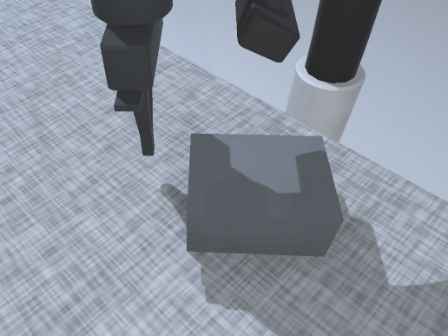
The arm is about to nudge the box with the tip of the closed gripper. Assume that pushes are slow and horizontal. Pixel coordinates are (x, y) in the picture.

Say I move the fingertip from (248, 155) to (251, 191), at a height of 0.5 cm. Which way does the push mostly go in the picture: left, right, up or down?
down

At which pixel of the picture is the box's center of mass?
(255, 192)

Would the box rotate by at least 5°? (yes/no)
no
